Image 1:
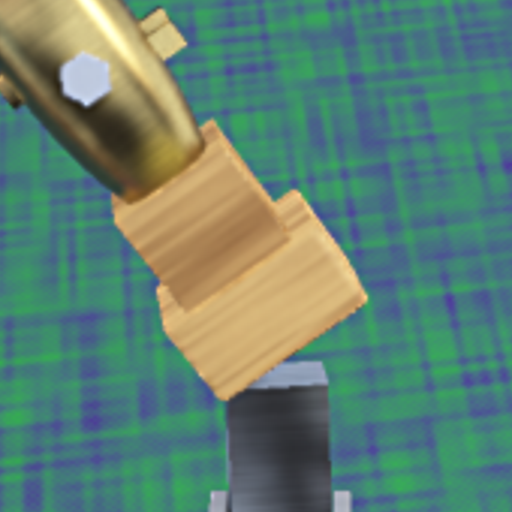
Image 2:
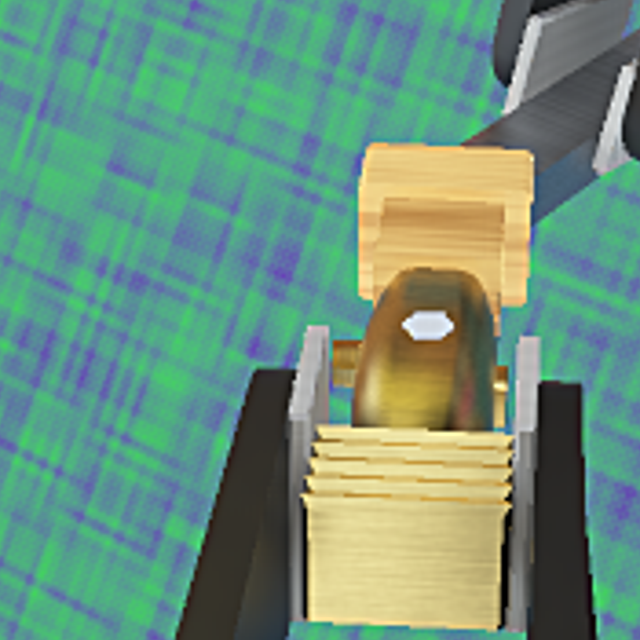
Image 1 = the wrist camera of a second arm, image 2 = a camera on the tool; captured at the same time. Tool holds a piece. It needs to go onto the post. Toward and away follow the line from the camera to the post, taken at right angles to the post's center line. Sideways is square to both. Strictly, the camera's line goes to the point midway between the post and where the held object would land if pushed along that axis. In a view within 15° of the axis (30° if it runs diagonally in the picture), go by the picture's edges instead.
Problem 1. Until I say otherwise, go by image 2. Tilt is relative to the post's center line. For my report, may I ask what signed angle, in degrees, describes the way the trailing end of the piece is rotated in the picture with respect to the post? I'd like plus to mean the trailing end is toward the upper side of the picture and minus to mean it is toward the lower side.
-22°
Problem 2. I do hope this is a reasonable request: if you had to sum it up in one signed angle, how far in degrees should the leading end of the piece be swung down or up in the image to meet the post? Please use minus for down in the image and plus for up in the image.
-22°
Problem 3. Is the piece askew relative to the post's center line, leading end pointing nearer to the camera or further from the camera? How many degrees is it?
25 deg further
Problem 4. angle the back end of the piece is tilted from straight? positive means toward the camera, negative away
+25°
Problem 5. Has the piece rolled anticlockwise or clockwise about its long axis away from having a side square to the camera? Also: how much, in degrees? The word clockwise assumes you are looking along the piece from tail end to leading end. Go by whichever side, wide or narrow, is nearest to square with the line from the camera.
5 deg anticlockwise
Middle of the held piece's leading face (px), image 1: (286, 328)
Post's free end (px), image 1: (274, 375)
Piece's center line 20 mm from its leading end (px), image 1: (174, 182)
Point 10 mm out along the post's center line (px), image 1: (271, 287)
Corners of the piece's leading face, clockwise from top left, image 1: (208, 352), (346, 256), (370, 302), (222, 405)
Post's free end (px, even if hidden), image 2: (486, 191)
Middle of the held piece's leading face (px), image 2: (448, 201)
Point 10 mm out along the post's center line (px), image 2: (434, 227)
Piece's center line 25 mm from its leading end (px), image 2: (434, 322)
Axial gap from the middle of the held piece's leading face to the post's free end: 5.5 mm
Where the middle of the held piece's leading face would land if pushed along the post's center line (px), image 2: (477, 182)
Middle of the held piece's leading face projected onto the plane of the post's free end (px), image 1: (288, 376)
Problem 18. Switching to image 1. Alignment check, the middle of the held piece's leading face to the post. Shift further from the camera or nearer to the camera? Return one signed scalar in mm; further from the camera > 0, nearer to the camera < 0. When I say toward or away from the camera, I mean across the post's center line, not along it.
0.6
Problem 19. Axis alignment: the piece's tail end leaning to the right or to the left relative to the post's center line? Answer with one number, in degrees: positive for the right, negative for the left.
-33
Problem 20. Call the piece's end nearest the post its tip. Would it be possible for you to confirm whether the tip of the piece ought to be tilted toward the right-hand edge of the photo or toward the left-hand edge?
It ought to be tilted toward the left-hand edge.
